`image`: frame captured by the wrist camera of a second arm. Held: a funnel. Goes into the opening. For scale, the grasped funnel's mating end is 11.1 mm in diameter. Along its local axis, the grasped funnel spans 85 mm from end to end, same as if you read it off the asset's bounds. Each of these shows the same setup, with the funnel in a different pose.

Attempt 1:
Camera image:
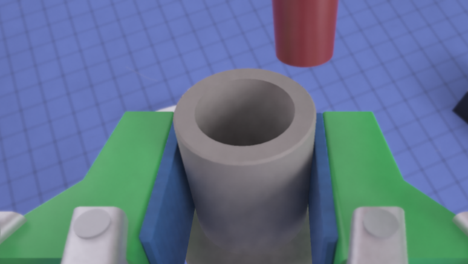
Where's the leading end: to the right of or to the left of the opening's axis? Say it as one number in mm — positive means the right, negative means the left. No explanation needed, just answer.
9
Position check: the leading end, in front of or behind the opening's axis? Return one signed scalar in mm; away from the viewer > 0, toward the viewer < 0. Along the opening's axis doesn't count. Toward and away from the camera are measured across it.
4
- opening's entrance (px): (245, 109)
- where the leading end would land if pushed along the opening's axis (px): (302, 92)
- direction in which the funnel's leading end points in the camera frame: [0.03, 0.72, 0.69]

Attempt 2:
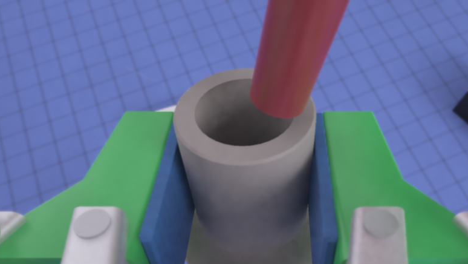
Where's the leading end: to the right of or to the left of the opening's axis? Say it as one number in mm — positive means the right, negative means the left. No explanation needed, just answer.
5
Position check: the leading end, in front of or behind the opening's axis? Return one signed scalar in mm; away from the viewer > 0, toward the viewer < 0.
-1
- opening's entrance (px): (245, 109)
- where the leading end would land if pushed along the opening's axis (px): (277, 114)
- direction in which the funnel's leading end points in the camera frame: [-0.24, 0.67, 0.71]

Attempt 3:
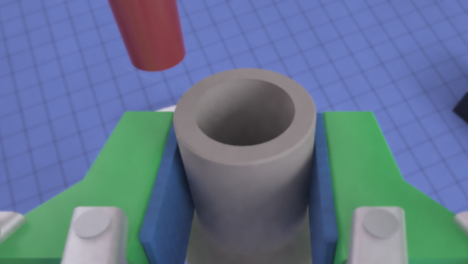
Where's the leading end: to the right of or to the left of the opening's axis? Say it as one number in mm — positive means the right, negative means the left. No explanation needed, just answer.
-12
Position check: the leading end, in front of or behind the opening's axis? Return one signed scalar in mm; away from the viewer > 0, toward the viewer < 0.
10
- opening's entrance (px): (245, 109)
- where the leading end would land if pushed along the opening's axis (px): (165, 82)
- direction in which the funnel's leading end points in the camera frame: [0.01, 0.65, 0.76]

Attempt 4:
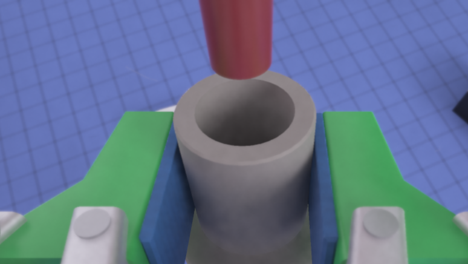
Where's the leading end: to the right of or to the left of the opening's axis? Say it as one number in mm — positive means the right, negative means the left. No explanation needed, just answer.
0
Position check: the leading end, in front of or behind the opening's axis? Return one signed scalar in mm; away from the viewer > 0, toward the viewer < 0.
0
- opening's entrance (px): (245, 109)
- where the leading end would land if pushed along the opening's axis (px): (245, 109)
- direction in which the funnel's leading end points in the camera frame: [0.00, 0.66, 0.75]

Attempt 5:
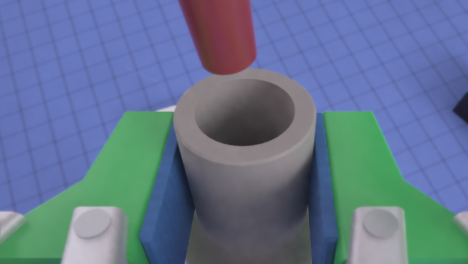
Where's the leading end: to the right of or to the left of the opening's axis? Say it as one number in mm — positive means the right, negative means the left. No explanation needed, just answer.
-2
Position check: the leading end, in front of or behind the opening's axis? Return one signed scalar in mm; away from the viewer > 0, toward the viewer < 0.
4
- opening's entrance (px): (245, 109)
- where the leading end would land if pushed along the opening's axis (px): (232, 94)
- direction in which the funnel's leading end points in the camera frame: [0.10, 0.58, 0.81]

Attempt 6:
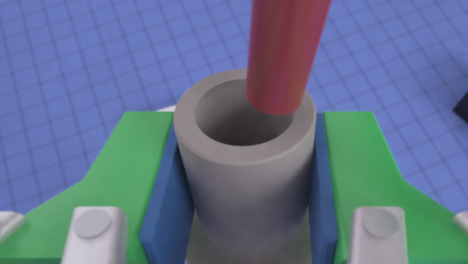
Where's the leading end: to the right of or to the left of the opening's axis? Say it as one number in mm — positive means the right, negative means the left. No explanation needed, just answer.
5
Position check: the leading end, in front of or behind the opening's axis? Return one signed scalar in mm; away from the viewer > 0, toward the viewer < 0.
-1
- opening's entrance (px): (245, 109)
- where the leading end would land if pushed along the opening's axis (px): (274, 111)
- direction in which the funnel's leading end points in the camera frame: [-0.15, 0.63, 0.76]

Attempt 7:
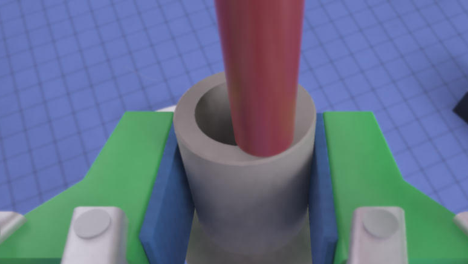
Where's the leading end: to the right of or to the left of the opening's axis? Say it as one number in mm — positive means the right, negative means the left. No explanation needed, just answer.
3
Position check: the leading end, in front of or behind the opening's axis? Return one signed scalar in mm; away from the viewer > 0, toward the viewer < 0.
-6
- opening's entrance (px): (245, 109)
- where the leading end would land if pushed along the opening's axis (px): (264, 136)
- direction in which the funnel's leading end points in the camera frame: [0.00, 0.66, 0.75]

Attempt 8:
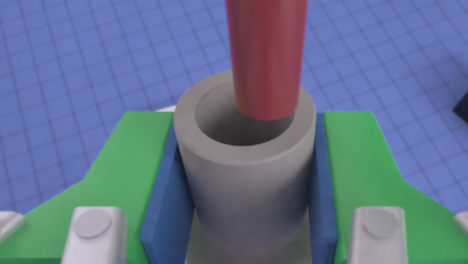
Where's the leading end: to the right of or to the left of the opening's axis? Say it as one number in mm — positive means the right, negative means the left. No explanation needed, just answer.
3
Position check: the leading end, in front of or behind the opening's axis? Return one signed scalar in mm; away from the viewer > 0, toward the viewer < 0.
-6
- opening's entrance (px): (245, 109)
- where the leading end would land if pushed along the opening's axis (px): (267, 134)
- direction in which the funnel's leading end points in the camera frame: [-0.02, 0.72, 0.69]
